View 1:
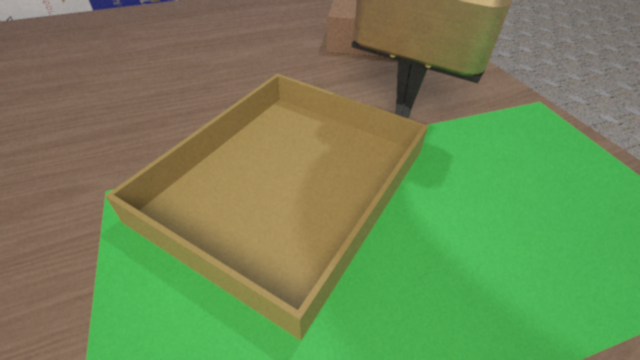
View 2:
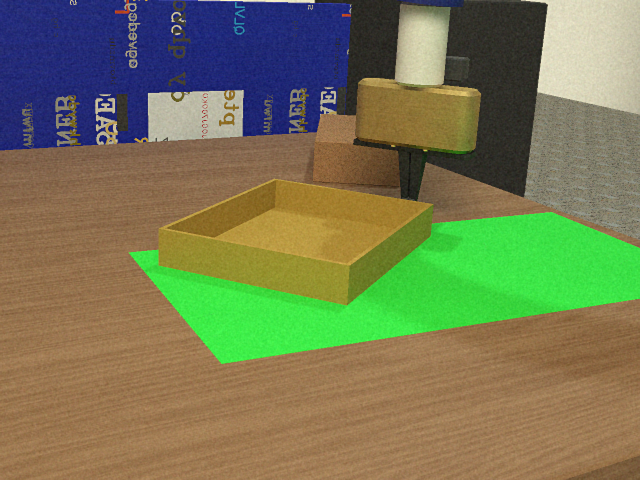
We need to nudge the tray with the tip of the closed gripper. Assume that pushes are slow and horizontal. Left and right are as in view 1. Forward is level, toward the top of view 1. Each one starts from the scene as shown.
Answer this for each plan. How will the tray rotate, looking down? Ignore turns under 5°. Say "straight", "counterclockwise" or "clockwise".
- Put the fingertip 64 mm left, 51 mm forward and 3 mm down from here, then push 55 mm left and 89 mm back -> counterclockwise
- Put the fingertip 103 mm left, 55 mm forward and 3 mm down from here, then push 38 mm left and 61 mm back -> counterclockwise
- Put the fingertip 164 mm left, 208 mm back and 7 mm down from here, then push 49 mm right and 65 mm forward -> counterclockwise
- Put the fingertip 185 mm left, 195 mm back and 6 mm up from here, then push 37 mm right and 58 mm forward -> straight
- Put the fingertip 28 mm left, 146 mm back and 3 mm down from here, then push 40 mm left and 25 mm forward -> straight
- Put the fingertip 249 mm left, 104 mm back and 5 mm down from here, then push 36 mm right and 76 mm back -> counterclockwise
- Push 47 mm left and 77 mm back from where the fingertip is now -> clockwise
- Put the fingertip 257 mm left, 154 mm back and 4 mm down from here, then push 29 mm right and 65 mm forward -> clockwise
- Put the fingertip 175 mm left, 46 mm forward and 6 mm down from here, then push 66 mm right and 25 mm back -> clockwise
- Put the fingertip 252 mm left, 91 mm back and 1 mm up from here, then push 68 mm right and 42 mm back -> counterclockwise
